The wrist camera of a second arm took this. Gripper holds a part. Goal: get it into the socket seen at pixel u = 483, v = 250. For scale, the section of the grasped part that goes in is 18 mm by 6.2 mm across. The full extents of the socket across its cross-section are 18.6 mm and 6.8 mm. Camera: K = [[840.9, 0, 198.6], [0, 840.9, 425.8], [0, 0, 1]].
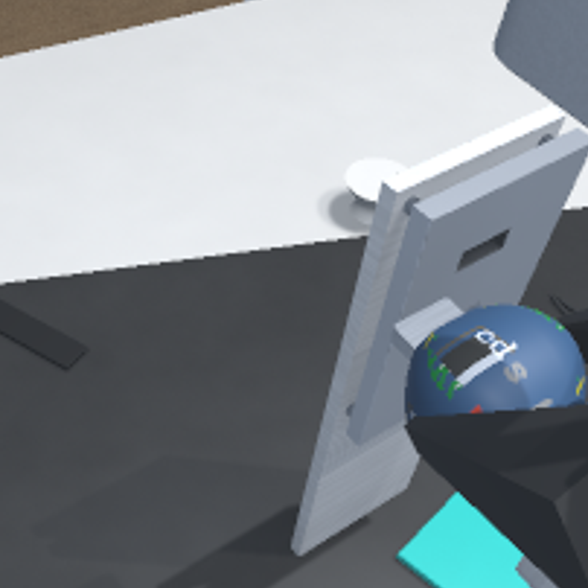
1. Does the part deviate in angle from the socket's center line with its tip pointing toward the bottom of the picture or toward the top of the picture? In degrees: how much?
3° up
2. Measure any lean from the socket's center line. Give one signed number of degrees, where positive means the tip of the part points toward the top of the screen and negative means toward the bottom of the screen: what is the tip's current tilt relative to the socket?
3
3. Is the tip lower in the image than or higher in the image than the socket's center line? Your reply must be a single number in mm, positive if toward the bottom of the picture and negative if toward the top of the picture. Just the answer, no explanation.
24.9
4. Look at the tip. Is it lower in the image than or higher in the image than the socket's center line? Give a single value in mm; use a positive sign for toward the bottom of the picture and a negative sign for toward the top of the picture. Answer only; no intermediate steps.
24.9
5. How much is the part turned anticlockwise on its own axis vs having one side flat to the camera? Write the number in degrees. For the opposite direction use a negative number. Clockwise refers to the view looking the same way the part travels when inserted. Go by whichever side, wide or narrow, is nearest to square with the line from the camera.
-33
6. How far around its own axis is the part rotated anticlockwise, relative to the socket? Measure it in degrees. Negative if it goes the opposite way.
6
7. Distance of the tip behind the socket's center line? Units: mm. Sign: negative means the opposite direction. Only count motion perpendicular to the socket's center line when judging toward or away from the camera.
-23.0
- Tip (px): (417, 318)
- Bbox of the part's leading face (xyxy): [390, 297, 445, 339]
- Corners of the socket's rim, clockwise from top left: (463, 253), (509, 229), (501, 247), (456, 271)
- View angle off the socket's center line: 67°
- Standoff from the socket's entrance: 8.9 mm
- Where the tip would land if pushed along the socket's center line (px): (395, 298)
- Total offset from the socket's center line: 33.9 mm
